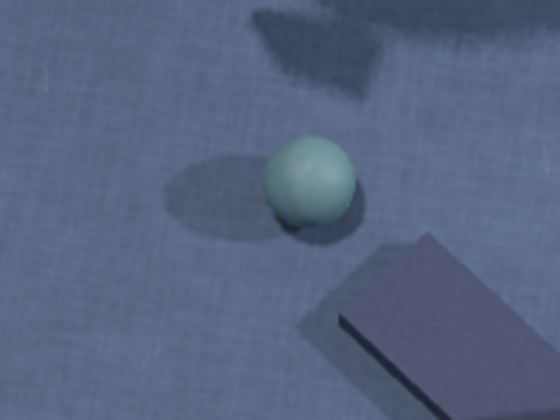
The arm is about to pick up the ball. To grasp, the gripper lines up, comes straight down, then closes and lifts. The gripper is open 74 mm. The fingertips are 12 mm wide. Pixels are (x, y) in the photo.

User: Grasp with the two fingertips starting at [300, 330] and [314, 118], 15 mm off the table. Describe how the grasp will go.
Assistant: It's held firmly, and lifts cleanly.
